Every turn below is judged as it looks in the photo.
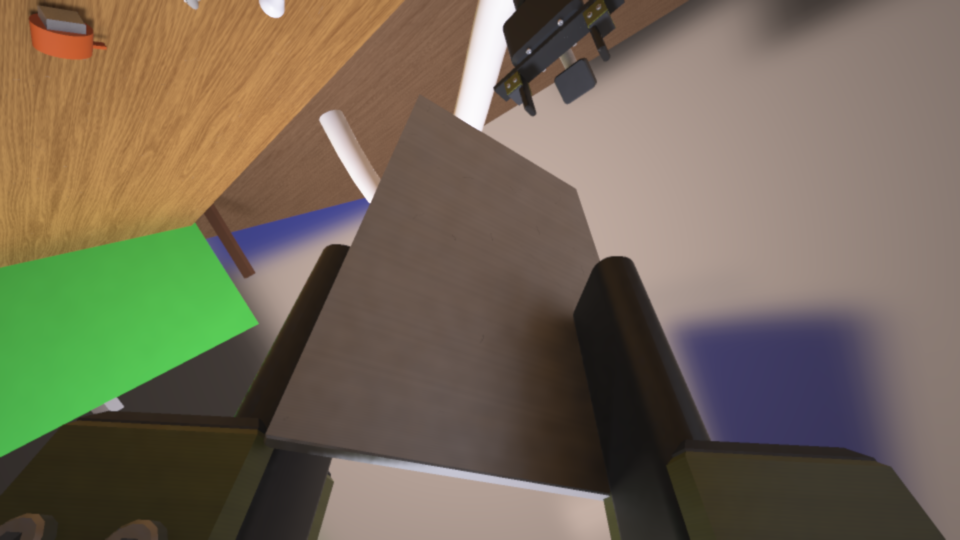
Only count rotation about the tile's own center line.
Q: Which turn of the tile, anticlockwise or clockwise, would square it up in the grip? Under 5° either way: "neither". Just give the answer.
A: Anticlockwise
